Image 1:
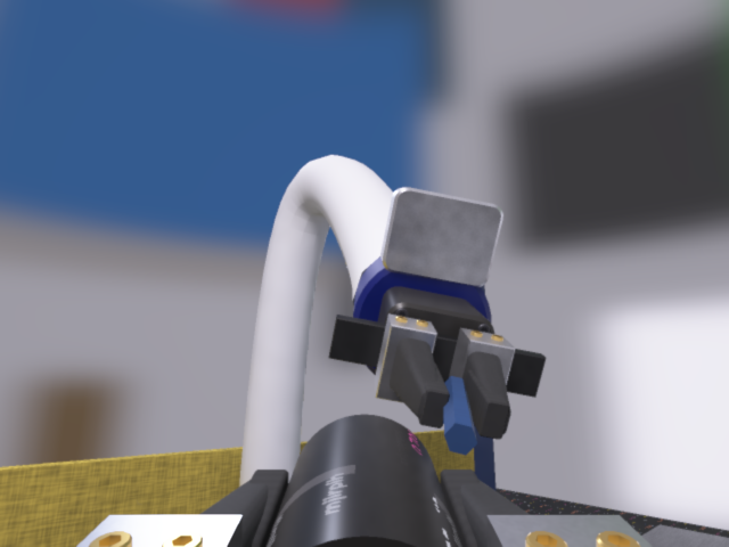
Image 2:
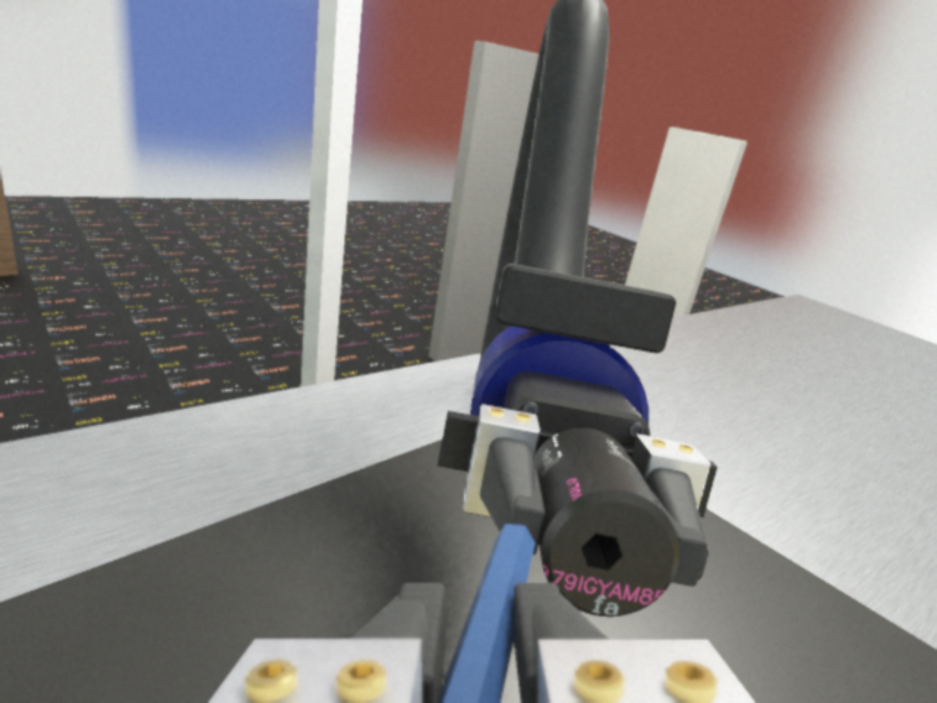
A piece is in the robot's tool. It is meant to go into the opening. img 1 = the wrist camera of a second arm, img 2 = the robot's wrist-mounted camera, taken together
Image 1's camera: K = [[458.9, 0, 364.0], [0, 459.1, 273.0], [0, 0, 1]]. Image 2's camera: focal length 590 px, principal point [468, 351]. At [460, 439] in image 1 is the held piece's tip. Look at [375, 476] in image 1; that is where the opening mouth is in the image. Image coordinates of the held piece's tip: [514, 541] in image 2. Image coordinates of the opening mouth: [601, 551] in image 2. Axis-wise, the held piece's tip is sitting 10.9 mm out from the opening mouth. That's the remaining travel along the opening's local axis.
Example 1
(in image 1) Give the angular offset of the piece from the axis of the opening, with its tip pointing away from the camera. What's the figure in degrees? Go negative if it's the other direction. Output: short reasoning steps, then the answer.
Tip at [460, 439]
50 mm back along its center line: [454, 387]
If it were straight, that would be at [430, 387]
The difference has a component of 7.1 px away from the camera
At about 2.89 px/mm, that's 7.1 / 2.89 = 2.5 mm
Its tail end leans asin(2.5 / 50) = 3° that way, so its tip points toward the camera
Final answer: -3
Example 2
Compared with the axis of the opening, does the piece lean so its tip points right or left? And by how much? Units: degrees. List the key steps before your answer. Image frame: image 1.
Tip at [460, 439]
50 mm back along its center line: [454, 387]
If it were straight, that would be at [430, 387]
The difference has a component of 23.0 px right
At about 2.88 px/mm, that's 23.0 / 2.88 = 8.0 mm
Its tail end leans asin(8.0 / 50) = 9° that way, so its tip points left
Final answer: Left, 9°
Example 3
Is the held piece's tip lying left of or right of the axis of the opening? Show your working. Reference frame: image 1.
Tip at [460, 439], opening at [375, 476]
Gap along the axis ≈ 10.9 mm
Pushed straight in, it lands at [471, 457]
Its miss has a component of 97.0 px right
Scale that way ≈ 4.66 px/mm
Offset = 97.0 / 4.66 = 20.8 mm
Final answer: Right
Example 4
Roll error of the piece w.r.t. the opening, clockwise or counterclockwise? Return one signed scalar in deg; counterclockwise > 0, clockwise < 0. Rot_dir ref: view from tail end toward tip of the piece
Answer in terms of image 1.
11
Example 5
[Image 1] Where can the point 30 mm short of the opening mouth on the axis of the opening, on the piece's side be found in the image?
[373, 429]
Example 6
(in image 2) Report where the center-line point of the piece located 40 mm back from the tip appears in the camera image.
[475, 676]
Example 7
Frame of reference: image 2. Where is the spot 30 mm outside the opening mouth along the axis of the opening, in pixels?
[633, 642]
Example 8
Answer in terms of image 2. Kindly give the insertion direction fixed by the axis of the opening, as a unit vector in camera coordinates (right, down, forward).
[0.04, -0.17, 0.98]
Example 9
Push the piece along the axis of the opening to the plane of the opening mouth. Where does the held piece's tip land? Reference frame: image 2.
[513, 516]
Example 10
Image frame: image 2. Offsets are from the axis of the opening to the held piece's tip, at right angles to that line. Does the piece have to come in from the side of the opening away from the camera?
No
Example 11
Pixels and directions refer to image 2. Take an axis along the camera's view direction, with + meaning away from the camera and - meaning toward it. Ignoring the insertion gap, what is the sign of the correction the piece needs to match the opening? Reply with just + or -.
+
